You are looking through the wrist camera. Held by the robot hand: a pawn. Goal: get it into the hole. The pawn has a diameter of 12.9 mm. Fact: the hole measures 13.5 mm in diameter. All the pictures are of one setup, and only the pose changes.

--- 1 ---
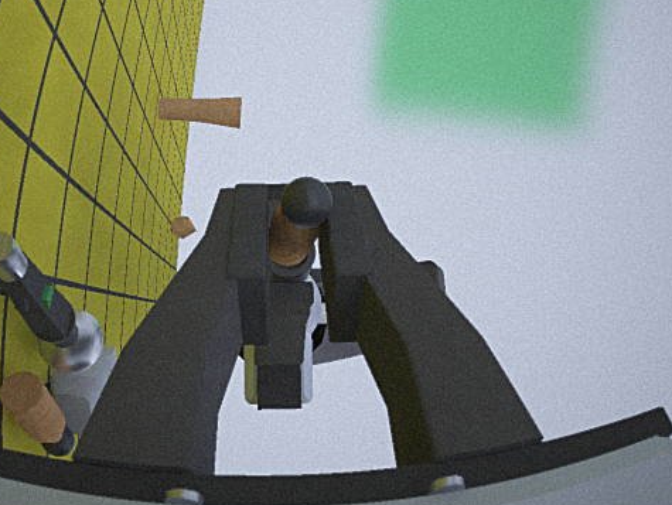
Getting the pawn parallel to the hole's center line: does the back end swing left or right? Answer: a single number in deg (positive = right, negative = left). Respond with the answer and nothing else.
-4
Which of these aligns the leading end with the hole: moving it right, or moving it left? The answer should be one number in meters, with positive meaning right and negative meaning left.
0.0020
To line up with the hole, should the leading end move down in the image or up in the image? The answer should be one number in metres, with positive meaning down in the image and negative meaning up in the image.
-0.0050

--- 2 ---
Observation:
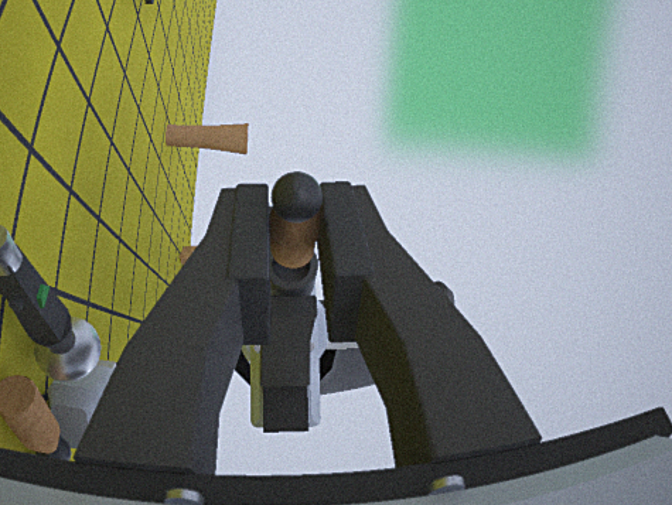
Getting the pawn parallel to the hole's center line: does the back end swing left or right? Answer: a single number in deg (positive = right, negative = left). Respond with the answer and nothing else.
0
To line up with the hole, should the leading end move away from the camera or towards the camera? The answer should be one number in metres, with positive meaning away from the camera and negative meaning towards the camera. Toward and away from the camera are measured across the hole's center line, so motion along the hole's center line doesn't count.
0.0033

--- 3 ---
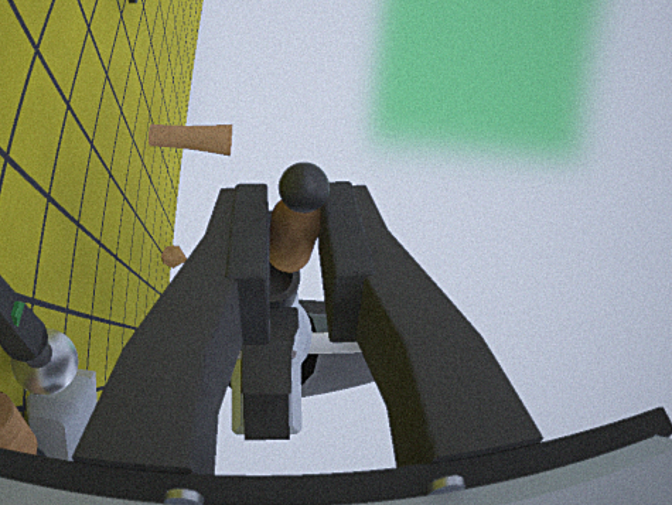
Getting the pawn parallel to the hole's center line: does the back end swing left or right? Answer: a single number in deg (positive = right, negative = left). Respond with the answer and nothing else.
-2
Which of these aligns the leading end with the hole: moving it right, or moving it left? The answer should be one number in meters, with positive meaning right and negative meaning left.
-0.0041
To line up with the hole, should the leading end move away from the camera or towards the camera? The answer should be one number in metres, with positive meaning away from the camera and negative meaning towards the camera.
-0.0005

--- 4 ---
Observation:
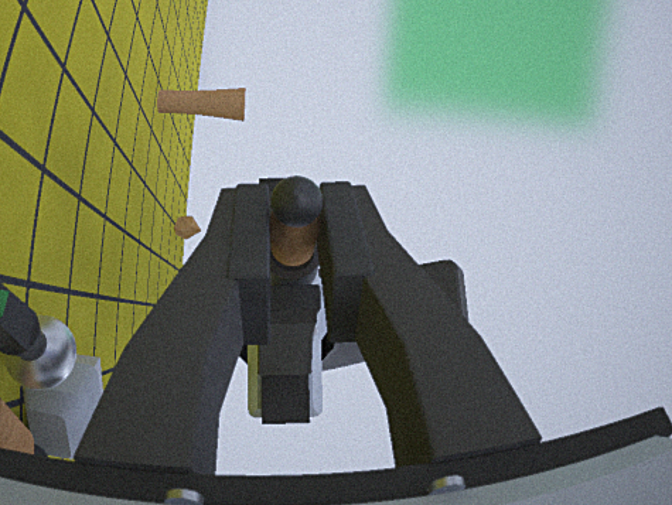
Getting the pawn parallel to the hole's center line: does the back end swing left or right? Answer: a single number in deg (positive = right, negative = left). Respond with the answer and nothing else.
0
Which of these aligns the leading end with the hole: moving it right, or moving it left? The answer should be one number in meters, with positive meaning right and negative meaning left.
0.0000
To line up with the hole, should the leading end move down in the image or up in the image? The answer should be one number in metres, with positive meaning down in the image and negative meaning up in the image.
0.0000

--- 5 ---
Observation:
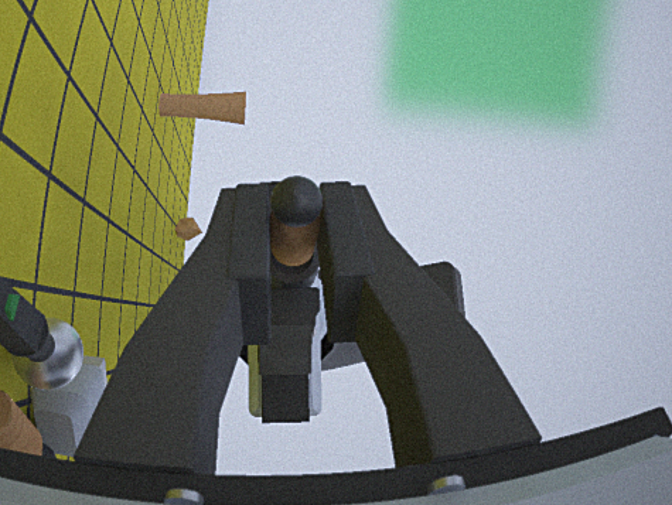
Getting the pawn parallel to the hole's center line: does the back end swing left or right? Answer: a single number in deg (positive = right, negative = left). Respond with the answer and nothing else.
0
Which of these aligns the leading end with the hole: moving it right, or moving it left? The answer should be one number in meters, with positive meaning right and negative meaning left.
0.0001
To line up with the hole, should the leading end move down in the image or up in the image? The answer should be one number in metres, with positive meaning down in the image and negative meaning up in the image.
0.0000
